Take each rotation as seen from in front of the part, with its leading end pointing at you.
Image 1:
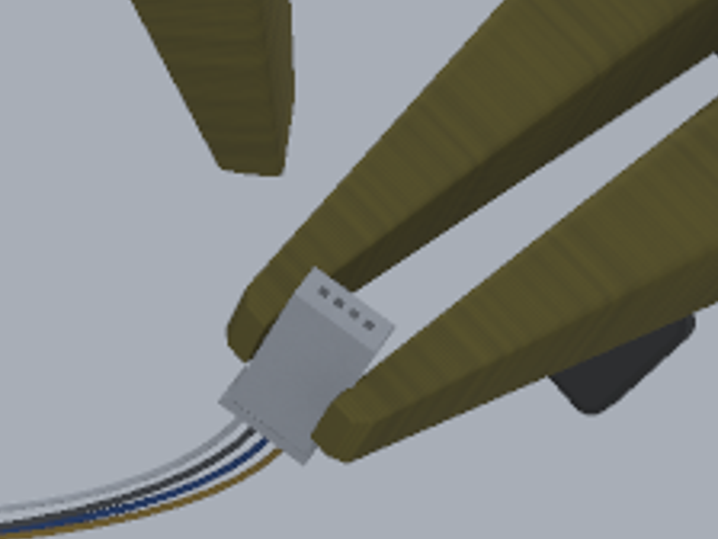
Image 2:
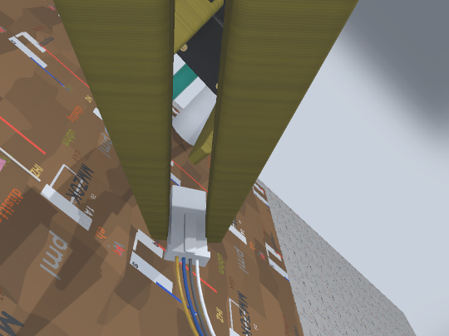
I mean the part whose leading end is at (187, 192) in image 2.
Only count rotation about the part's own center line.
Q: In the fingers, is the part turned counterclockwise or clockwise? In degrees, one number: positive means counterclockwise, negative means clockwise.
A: +15
